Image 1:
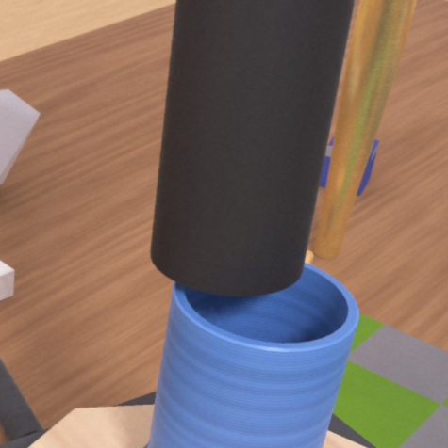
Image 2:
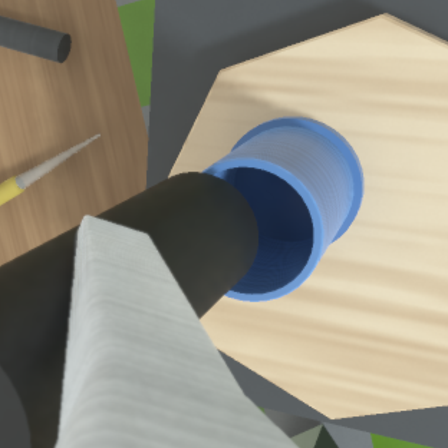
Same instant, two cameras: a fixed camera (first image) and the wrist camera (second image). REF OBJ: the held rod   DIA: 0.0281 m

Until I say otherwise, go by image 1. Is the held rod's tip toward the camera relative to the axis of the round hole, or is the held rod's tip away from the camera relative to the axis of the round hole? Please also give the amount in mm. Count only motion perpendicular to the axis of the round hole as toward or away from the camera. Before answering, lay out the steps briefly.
Image 1: tip at (225, 258), round hole at (265, 296)
Image 2: tip at (197, 232), round hole at (246, 231)
Let g be the gap along the axis, d the offset away from image 1's camera, and s the offset to the right in image 1
s ≈ -8.3 mm
In image 1 it looks 5.5 mm out along the axis: 0.86 g + 0.51 d + 0.01 s = 5.5
In image 2 it looks -7.6 mm across the axis (right is positive): -0.99 d + 0.16 s = -7.6
Solving: g = 2.7 mm, d = 6.3 mm
So: away, 6.3 mm

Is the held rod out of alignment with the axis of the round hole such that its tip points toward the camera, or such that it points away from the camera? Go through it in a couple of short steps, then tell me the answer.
If it were straight, the held rod would be seen about 61° from end-on
It's seen about 63° from end-on
Its back end leans 63 - 61 = 2° away from the camera, so its tip points toward the camera
So: toward

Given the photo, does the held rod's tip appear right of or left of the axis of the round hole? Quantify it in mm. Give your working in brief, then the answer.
Tip at (225, 258), round hole at (265, 296)
Gap along the axis ≈ 2.7 mm
Pushed straight in, it lands at (223, 271)
Its miss has a component of 45.8 px left
Scale that way ≈ 5.54 px/mm
Offset = 45.8 / 5.54 = 8.3 mm
So: left, 8.3 mm
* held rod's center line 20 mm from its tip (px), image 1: (240, 157)
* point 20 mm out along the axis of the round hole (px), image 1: (286, 197)
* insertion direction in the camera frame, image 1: [-0.05, 0.81, 0.59]
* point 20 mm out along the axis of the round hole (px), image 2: (221, 257)
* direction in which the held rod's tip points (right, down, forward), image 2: [0.47, -0.24, 0.85]
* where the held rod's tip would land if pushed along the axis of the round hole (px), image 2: (201, 229)

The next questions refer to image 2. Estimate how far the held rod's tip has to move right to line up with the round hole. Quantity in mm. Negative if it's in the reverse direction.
10.4

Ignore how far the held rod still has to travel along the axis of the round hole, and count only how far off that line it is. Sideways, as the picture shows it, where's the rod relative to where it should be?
Too far left

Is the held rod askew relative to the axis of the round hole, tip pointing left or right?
right

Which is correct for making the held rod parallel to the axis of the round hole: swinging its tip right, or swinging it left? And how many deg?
left, 3°
